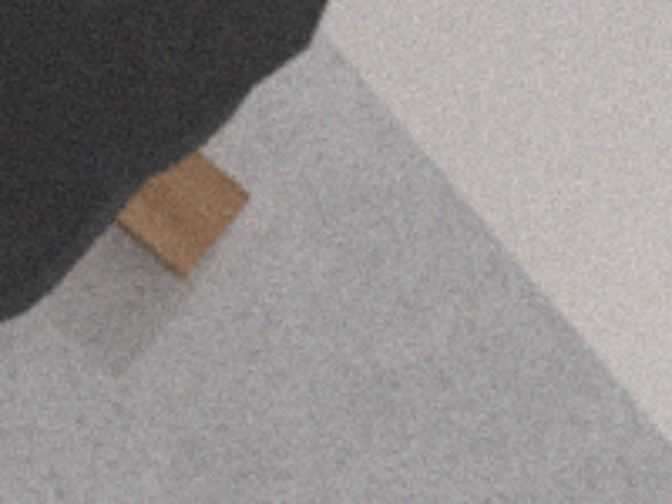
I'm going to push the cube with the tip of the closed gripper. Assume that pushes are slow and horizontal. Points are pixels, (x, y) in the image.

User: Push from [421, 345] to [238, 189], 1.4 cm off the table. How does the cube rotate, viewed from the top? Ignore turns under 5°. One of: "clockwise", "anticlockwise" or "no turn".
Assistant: anticlockwise
